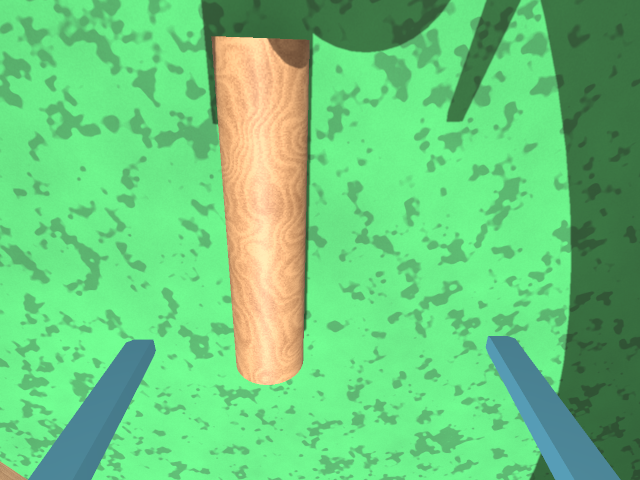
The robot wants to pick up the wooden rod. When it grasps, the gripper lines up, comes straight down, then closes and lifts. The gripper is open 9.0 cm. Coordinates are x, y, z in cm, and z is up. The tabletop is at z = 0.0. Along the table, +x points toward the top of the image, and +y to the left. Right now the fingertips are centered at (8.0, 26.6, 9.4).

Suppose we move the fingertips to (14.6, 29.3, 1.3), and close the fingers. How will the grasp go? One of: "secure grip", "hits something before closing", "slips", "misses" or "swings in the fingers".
secure grip

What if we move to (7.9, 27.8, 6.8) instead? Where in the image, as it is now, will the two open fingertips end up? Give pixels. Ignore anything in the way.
(147, 295) and (422, 292)

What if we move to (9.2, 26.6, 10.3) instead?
(130, 332) and (511, 328)
